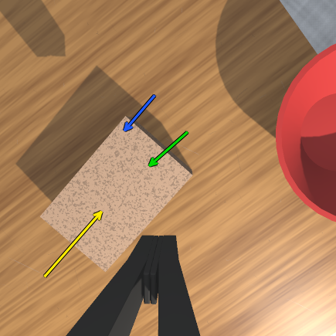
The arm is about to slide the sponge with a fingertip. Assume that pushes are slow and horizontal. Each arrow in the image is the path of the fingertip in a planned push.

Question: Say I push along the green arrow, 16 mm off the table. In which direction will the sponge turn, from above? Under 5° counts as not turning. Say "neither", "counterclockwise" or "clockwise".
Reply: neither
